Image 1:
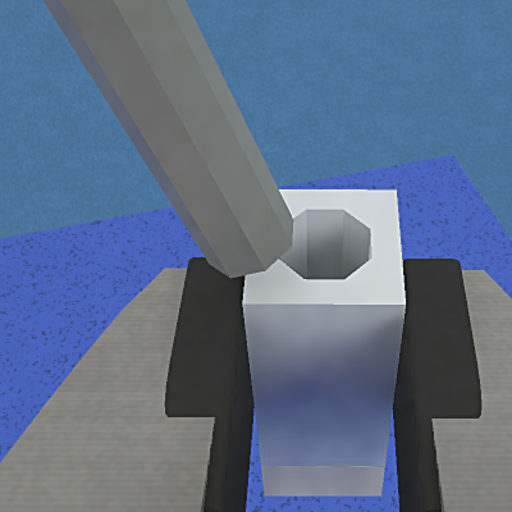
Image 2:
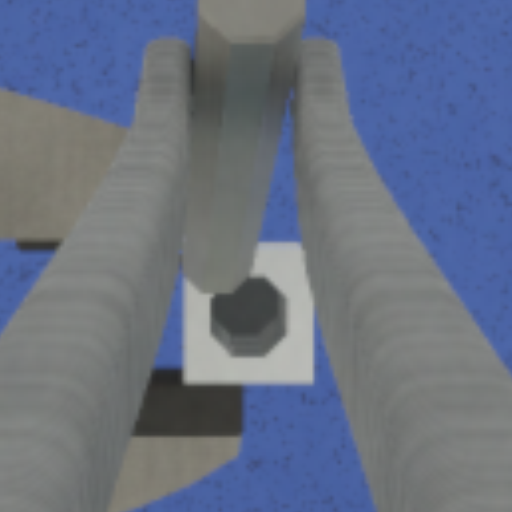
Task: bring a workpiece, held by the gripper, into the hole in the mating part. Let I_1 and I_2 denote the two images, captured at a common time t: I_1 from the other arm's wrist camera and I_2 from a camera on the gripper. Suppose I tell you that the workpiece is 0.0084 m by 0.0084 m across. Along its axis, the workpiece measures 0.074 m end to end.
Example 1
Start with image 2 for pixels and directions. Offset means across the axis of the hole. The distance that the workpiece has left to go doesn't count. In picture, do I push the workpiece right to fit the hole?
Yes
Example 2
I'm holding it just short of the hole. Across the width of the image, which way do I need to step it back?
To the right.
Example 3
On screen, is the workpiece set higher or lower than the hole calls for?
higher
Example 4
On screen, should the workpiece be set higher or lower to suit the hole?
lower
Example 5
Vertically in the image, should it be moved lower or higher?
Lower
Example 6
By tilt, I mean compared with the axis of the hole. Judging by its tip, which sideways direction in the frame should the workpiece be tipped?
Right
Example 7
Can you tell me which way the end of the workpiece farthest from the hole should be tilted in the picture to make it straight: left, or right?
Left
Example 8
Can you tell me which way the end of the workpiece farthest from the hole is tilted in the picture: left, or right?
Right
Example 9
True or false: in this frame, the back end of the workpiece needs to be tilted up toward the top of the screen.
False
